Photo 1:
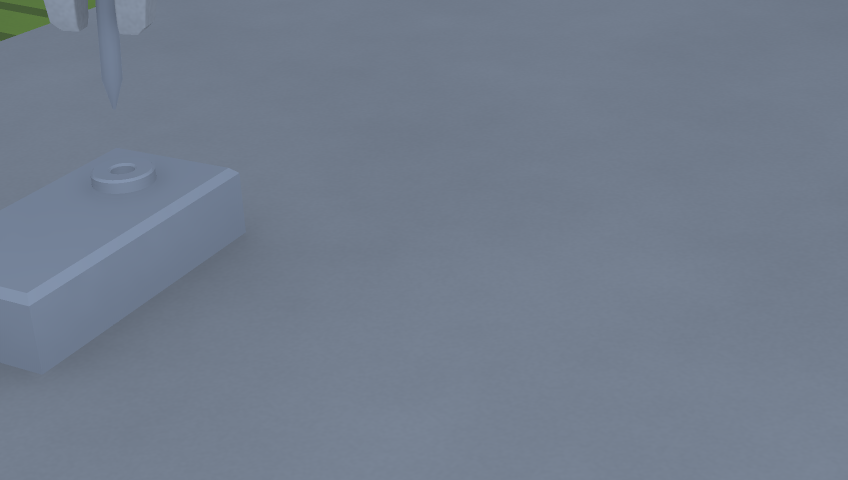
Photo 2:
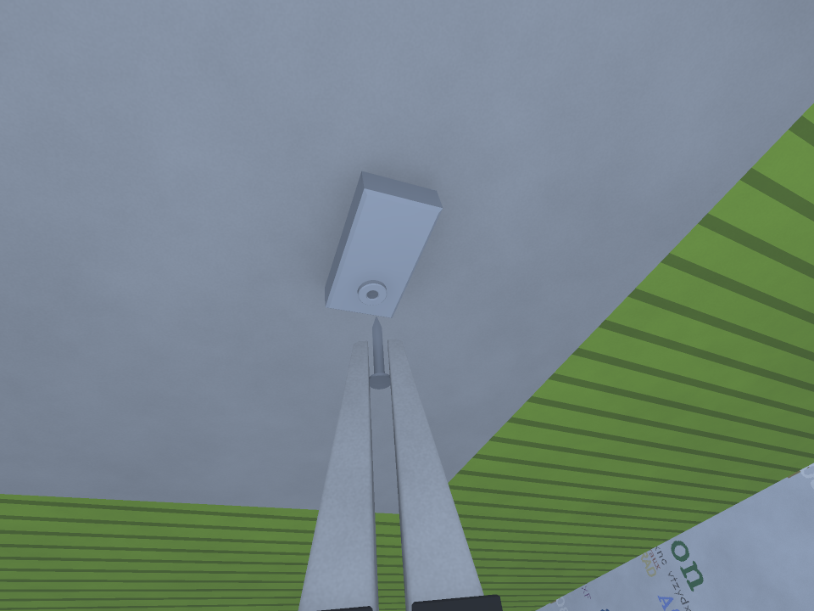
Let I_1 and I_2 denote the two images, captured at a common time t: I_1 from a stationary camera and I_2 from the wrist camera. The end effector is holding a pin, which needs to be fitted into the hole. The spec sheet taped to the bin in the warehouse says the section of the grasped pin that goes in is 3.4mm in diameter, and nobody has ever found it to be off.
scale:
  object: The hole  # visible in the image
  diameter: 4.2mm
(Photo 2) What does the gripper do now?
Tilt the pin's tail end 3° to the right and 3° nearer to the camera, pivoting on its tip. Shift the pin 1 mm nearer to the camera. Then guide it straight in.
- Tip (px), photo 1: (114, 108)
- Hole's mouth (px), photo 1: (122, 168)
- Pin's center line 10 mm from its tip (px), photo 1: (109, 50)
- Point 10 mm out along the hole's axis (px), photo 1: (113, 112)
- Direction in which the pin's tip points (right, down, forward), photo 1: [-0.02, 0.91, 0.40]
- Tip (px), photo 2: (376, 317)
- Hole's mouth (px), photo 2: (372, 295)
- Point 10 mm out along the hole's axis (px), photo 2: (375, 314)
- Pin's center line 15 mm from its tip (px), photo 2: (378, 350)
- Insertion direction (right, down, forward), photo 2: [-0.14, -0.69, 0.71]
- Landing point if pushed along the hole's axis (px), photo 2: (373, 297)
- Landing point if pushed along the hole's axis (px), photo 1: (122, 165)
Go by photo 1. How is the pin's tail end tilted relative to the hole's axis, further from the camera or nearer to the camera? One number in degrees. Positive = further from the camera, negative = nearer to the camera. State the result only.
+1
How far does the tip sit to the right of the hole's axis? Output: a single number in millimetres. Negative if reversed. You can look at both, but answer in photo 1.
0
